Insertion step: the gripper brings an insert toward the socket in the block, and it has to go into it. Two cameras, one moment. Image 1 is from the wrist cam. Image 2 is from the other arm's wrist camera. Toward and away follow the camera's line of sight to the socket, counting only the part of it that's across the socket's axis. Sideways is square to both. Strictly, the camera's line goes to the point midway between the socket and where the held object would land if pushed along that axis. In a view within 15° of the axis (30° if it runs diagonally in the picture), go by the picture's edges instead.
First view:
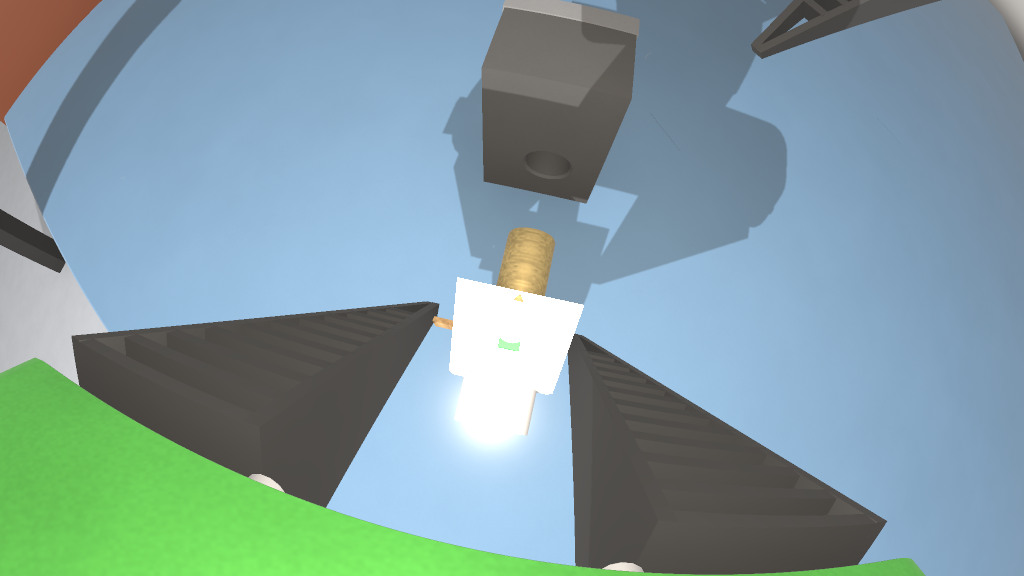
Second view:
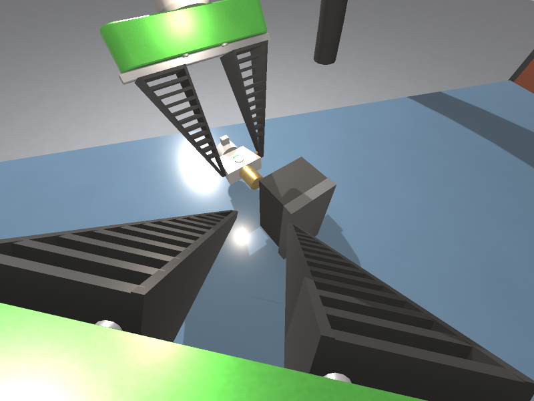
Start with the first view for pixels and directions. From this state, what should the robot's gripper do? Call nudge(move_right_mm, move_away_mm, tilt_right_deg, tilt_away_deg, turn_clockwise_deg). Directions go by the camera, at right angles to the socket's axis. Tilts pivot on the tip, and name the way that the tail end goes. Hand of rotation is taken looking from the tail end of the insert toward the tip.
nudge(-0.1, 0.2, 0, -1, 0)
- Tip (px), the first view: (532, 237)
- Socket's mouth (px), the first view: (547, 165)
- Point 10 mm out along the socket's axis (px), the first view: (542, 190)
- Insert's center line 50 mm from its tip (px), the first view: (498, 393)
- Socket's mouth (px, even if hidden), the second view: (276, 202)
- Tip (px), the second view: (257, 183)
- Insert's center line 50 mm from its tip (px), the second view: (229, 154)
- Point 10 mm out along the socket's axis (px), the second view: (269, 195)
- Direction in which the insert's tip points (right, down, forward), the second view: [0.60, 0.64, -0.48]
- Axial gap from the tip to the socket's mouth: 27.8 mm
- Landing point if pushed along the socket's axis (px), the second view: (276, 202)
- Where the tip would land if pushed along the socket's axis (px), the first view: (547, 165)
